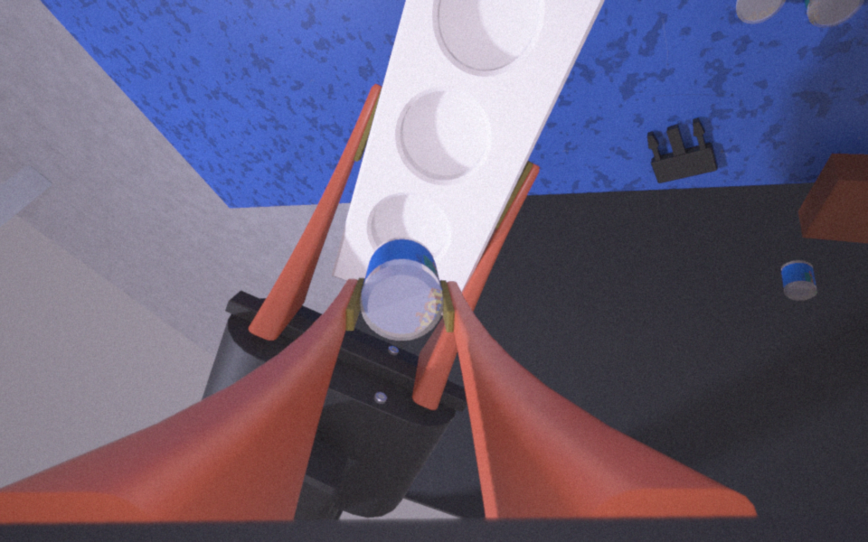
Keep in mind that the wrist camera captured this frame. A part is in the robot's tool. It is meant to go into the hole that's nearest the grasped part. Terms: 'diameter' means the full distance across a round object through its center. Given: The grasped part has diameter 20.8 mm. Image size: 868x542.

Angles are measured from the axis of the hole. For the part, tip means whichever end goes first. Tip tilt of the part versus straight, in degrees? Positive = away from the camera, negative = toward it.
+14.2°
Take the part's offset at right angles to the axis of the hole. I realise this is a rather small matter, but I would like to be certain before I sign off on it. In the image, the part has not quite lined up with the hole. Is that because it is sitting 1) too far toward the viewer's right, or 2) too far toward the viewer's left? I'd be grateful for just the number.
1
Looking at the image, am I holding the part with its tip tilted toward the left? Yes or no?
Yes
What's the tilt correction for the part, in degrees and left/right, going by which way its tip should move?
5.8° right
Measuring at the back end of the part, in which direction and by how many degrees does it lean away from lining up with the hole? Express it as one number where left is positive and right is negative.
-5.8°
